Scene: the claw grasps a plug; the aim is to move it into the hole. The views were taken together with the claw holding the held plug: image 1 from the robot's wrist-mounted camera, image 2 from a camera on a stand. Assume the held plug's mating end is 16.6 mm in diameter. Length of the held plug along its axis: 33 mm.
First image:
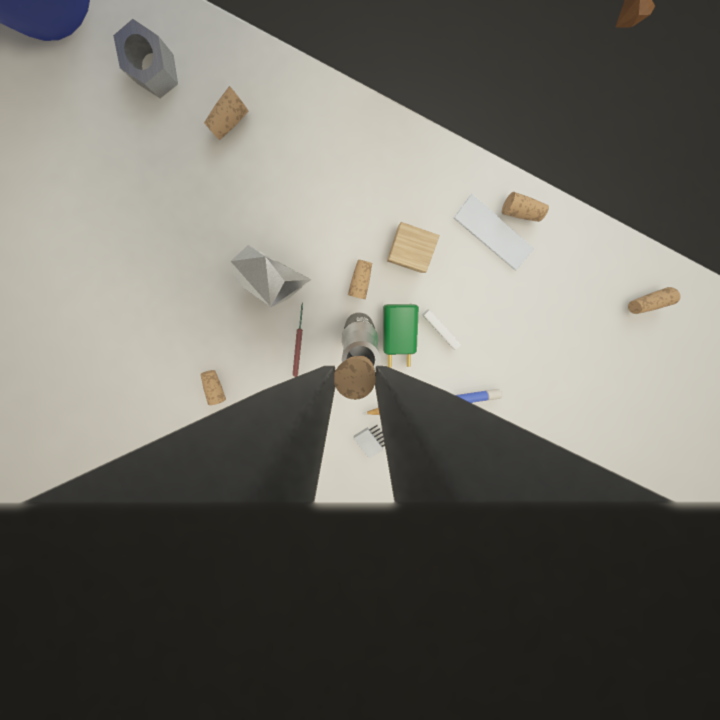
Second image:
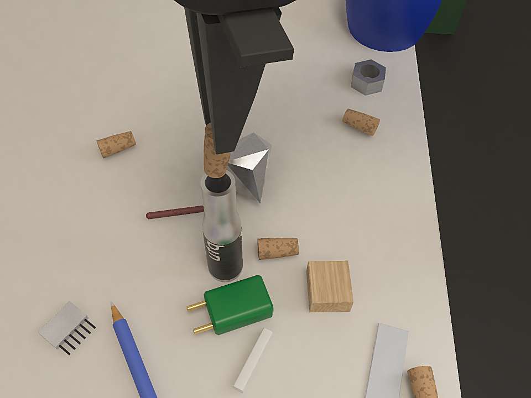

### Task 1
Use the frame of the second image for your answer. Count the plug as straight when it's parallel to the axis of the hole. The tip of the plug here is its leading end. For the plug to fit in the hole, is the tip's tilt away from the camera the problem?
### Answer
No

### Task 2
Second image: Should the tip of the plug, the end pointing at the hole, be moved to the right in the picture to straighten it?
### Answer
Yes

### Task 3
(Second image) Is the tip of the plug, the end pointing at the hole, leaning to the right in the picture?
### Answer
No
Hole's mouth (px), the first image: [360, 359]
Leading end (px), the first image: [360, 368]
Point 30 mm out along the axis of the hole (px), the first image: [361, 377]
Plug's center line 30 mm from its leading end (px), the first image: [355, 378]
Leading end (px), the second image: [214, 170]
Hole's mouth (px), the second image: [217, 182]
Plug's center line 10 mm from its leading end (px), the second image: [216, 158]
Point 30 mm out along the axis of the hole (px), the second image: [215, 152]
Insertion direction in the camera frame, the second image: [-0.01, 0.57, 0.82]
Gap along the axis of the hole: 12.6 mm
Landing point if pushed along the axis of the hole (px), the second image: [216, 182]
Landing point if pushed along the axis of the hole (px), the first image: [359, 361]
